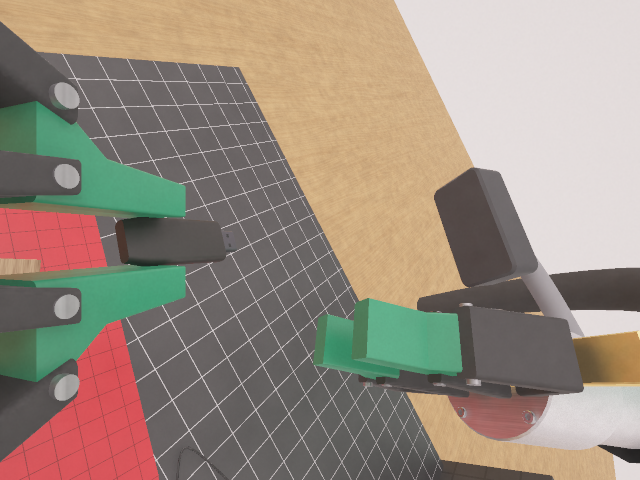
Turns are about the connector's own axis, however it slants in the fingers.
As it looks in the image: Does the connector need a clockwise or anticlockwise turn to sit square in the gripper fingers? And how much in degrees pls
Clockwise, 19°

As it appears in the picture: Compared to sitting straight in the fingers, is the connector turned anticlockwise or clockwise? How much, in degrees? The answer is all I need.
Anticlockwise, 19°

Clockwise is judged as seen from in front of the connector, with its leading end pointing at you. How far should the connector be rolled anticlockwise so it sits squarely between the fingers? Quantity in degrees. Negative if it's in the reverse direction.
19

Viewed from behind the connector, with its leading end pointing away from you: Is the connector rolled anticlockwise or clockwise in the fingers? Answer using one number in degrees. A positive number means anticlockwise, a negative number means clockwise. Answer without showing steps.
19
